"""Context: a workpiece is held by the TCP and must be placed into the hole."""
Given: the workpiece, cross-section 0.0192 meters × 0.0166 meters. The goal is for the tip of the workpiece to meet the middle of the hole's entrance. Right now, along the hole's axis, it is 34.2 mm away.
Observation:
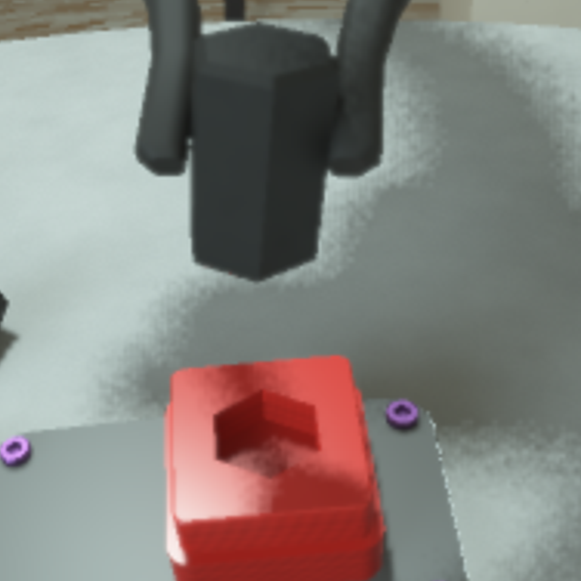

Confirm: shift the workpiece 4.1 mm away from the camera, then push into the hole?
Not yet. That move goes the wrong way. Tilt the workpiece's rear end 7 degrees left, pivoting on its leading end. Turn it 3 degrees clockwise, as seen from its rear end. Shift the workpiece 4.1 mm towards the camera. Then guide it straight in.
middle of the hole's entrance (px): [266, 431]
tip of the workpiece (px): [251, 247]
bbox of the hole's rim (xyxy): [213, 391, 320, 476]
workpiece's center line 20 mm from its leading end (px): [260, 121]
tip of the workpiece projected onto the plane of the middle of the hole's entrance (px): [264, 413]
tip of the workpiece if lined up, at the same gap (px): [252, 265]
